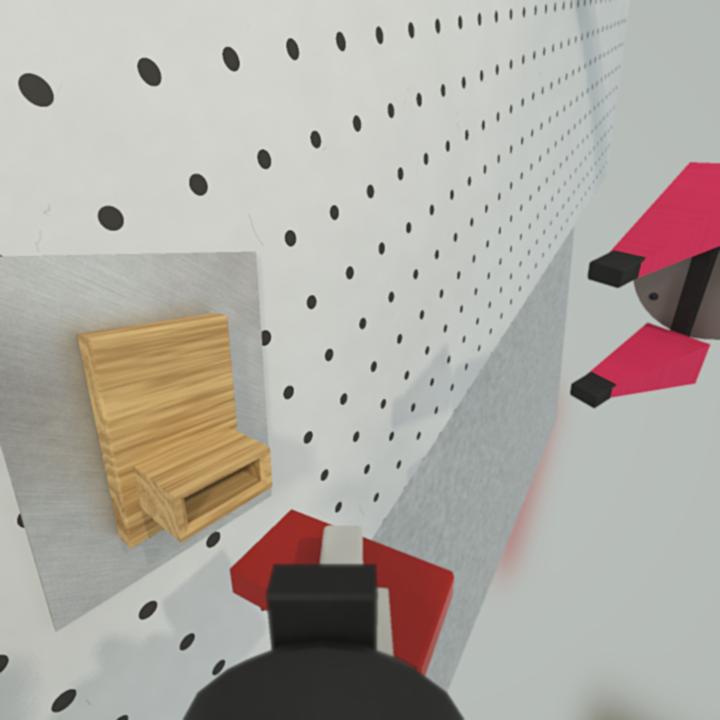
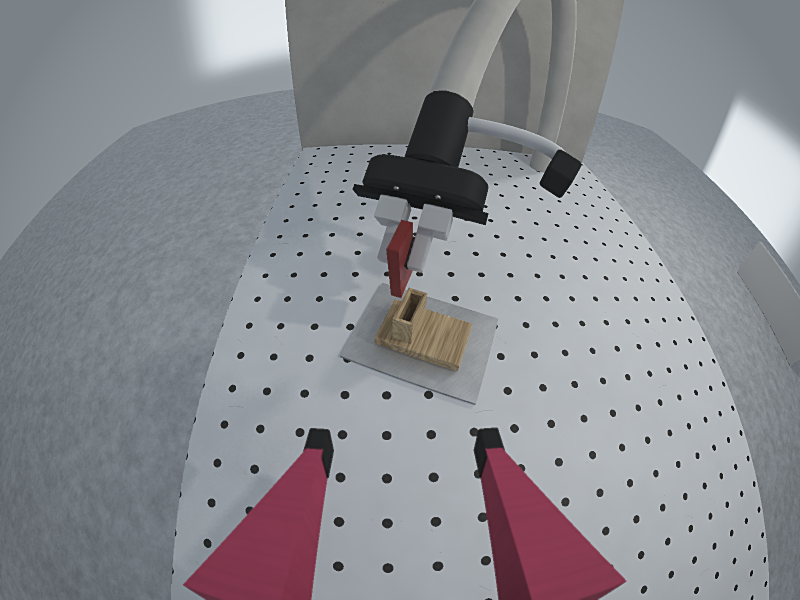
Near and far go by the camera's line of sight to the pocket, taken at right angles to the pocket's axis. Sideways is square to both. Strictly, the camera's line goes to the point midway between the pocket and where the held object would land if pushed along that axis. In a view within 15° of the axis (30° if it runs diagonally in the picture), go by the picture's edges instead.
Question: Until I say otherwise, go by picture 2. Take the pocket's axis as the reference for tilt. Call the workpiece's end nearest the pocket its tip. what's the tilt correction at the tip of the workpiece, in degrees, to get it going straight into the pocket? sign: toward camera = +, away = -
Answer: +9°
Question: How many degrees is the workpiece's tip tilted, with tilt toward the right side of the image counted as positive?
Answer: 2°
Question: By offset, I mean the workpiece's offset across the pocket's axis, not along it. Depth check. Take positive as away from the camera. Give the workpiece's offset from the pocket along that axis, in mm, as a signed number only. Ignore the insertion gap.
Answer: +7
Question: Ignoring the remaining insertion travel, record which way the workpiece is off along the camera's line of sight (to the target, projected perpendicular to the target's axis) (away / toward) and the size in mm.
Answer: Away, 7 mm
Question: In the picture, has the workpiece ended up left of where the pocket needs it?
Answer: Yes
